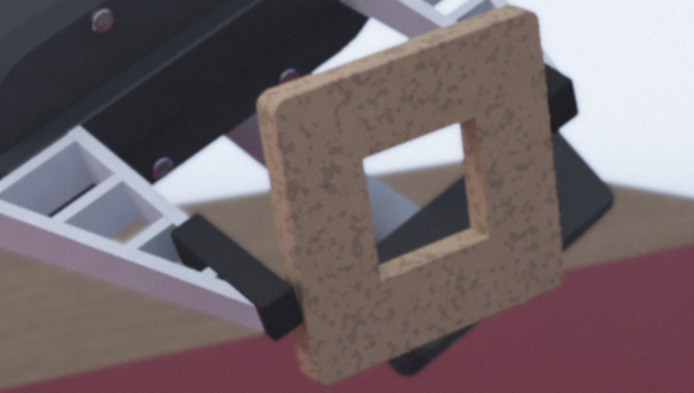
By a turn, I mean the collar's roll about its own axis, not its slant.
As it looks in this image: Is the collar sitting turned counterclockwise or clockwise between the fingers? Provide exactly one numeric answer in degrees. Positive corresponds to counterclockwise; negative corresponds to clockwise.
-15
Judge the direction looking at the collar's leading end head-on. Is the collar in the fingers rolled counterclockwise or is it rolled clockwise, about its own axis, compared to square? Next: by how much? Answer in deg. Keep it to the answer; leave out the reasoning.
clockwise, 15°
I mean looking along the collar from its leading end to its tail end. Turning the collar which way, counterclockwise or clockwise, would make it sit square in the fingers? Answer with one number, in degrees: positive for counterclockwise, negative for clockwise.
15
